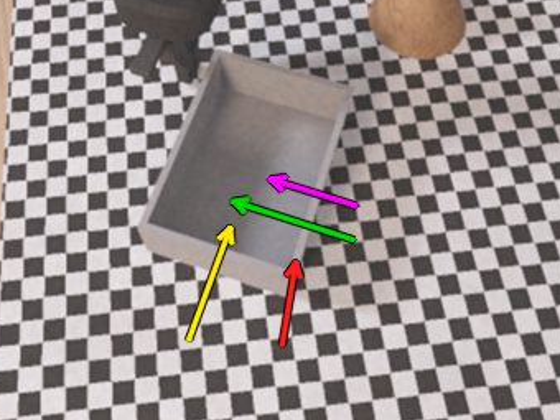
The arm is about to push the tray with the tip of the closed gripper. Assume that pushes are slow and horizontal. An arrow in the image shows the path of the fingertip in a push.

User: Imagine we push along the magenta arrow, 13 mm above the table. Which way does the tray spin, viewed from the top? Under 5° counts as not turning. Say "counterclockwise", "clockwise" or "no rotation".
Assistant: no rotation
